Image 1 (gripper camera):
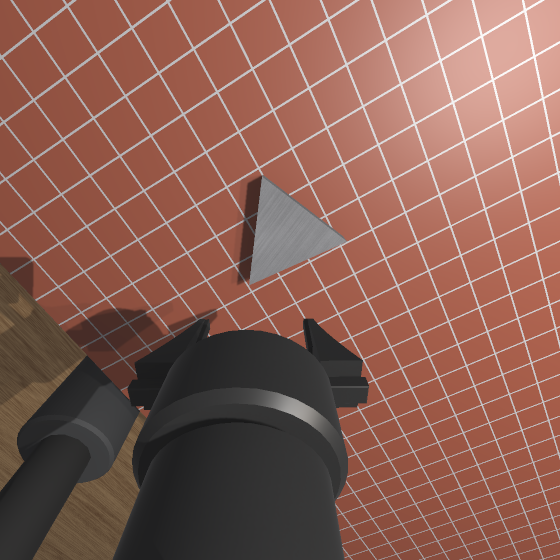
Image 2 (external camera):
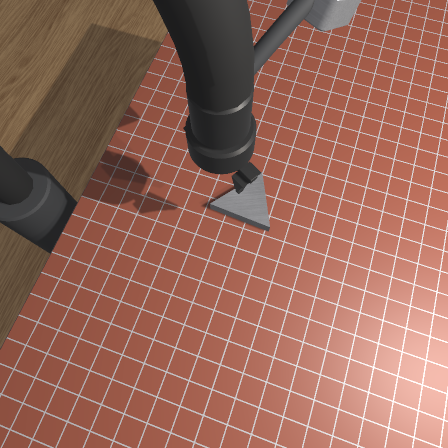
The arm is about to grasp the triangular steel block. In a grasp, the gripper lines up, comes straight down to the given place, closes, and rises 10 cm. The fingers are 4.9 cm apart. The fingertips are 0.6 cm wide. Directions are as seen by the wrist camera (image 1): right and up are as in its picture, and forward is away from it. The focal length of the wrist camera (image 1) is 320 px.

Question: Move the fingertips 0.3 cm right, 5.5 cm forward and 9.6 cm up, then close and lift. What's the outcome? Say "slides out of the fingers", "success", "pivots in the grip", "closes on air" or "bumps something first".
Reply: slides out of the fingers

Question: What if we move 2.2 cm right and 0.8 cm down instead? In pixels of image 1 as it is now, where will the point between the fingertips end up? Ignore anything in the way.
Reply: [298, 338]

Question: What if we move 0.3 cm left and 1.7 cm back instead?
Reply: [246, 328]

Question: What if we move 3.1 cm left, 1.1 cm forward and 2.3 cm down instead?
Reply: [203, 361]

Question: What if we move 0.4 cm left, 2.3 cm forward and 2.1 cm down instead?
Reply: [252, 352]

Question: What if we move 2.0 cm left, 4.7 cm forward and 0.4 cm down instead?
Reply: [232, 319]

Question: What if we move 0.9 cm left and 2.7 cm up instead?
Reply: [239, 272]

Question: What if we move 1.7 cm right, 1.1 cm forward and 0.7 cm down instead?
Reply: [288, 332]

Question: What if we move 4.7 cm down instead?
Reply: [256, 413]
